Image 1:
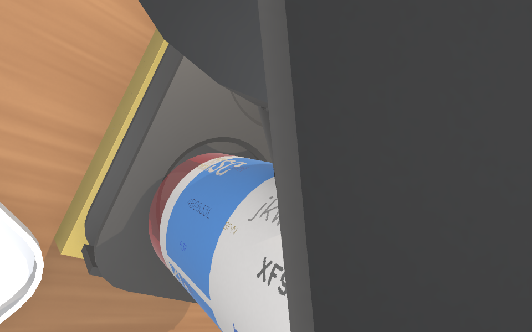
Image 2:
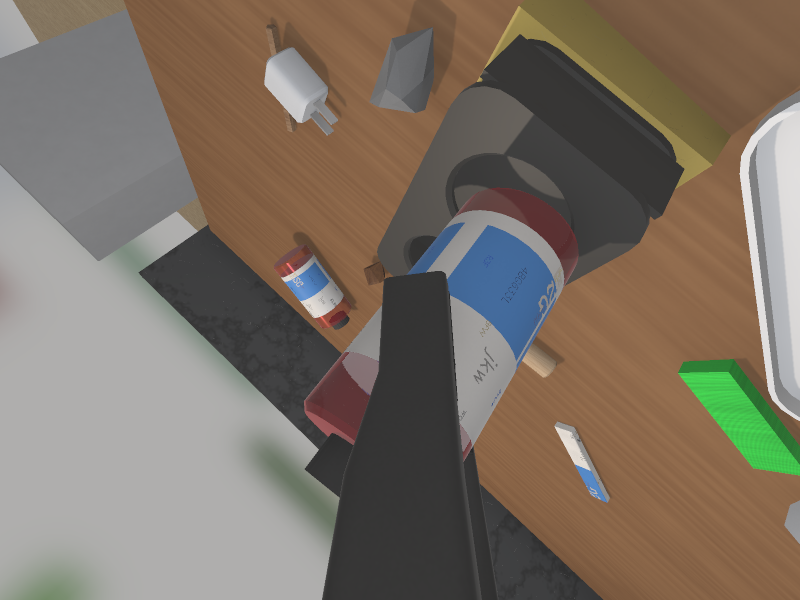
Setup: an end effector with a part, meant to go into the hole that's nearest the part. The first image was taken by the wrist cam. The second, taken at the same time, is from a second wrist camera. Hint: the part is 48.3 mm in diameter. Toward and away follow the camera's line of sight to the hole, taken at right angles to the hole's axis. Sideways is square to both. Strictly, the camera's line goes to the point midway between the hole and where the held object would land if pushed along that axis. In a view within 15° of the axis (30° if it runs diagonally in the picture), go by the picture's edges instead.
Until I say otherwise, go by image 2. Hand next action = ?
Shift the part 9.3 mm left and 4.2 mm to the far side. Then push it straight in.
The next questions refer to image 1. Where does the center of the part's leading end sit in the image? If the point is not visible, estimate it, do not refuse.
(210,214)
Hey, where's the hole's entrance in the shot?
(222,203)
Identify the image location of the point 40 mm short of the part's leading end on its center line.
(269,247)
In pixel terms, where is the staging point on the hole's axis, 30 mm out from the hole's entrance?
(261,221)
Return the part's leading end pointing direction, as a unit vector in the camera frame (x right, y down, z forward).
[-0.56, -0.12, 0.82]
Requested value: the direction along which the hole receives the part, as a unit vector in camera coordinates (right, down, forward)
[-0.56, -0.12, 0.82]
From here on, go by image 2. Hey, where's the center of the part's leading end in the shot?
(517,236)
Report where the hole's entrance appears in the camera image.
(504,214)
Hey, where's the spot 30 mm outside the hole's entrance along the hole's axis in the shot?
(468,264)
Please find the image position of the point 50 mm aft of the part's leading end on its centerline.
(451,332)
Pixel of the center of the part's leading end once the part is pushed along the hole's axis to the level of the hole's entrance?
(528,221)
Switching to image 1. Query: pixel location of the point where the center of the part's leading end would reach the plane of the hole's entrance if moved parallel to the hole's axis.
(200,208)
